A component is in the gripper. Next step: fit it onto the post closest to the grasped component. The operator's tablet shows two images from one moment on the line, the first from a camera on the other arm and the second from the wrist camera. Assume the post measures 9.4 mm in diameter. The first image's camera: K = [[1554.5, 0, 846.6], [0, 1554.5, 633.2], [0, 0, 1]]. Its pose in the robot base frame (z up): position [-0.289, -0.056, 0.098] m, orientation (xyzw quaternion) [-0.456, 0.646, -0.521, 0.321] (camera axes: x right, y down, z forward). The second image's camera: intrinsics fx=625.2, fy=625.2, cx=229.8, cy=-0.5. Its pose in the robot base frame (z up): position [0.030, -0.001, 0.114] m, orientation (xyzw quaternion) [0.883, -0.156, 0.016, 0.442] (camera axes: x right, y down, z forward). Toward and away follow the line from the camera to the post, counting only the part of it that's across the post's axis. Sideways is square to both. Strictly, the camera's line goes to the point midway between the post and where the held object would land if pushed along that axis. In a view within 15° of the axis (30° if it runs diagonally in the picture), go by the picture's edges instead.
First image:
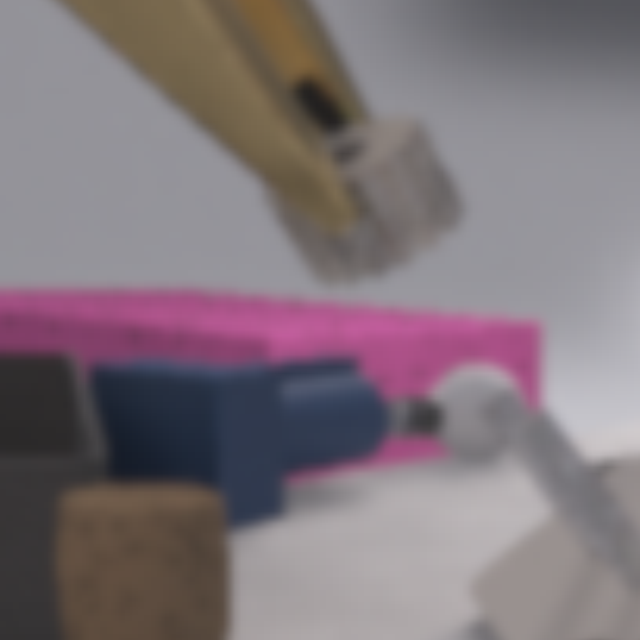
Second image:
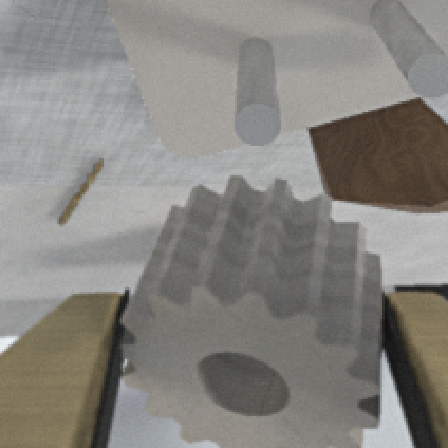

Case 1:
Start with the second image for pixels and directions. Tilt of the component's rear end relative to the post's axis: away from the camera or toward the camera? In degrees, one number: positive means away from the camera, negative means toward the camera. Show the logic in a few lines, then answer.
Leading end at [268, 263]
10 mm back along its center line: [253, 329]
If it were straight, that would be at [270, 319]
The difference has a component of 11.8 px away from the camera
At about 6.78 px/mm, that's 11.8 / 6.78 = 1.7 mm
Its rear end leans asin(1.7 / 10) = 10° that way, so its leading end points toward the camera
Answer: 10

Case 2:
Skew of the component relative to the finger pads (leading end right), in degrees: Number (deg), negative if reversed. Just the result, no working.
14
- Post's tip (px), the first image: [527, 421]
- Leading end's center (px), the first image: [390, 241]
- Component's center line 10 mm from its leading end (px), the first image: [362, 192]
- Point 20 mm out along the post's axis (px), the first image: [462, 337]
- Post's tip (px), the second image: [257, 125]
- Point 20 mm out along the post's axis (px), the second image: [259, 179]
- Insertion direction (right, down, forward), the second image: [0.03, -0.27, 0.96]
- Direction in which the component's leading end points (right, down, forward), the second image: [0.23, -0.43, 0.87]
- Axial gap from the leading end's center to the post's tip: 41.3 mm
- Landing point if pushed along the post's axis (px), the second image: [262, 125]
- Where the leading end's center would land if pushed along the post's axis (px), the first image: [528, 419]

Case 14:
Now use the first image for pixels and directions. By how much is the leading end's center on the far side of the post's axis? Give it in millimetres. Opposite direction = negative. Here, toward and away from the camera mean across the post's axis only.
0.9

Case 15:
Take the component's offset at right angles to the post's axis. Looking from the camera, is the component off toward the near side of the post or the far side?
Far side
